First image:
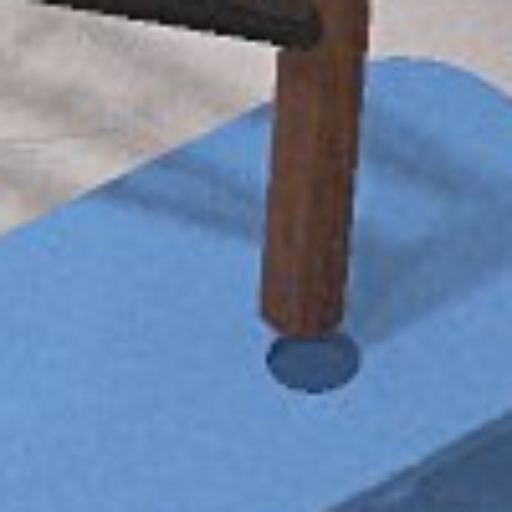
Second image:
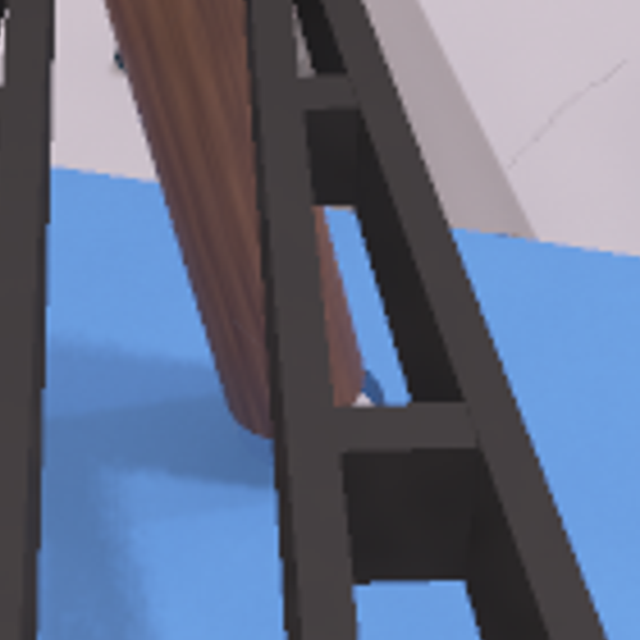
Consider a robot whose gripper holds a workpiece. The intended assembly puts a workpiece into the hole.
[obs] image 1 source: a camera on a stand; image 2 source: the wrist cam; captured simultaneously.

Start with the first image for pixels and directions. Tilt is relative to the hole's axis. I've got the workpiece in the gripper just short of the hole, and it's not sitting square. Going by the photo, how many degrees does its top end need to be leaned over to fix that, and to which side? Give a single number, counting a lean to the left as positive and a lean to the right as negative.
4°
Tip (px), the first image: [300, 316]
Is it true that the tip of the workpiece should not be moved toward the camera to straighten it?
Yes
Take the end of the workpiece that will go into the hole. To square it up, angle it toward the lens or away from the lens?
Away from the lens
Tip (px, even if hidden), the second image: [296, 387]
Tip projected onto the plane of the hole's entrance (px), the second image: [300, 437]
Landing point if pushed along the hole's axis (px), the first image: [300, 346]
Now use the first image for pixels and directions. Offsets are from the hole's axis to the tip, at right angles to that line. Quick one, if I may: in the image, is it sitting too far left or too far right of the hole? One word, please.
left
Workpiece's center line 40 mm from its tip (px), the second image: [191, 14]
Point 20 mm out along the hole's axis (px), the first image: [313, 253]
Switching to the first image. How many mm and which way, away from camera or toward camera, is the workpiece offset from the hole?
2.4 mm away from the camera.
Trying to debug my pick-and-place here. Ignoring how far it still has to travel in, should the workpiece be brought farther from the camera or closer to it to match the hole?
Closer
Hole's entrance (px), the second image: [309, 409]
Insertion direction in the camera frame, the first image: [0.00, 0.74, 0.67]
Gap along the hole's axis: 5.9 mm
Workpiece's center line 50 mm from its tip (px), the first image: [325, 13]
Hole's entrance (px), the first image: [313, 359]
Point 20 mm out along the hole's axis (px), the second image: [296, 233]
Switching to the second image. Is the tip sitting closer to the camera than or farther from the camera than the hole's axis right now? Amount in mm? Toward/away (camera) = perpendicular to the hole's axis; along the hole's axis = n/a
Closer, 2.9 mm
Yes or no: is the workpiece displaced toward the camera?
Yes
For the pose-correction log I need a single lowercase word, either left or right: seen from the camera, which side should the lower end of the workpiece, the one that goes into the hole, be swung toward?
left
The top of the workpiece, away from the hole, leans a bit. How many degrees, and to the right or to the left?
8° to the left
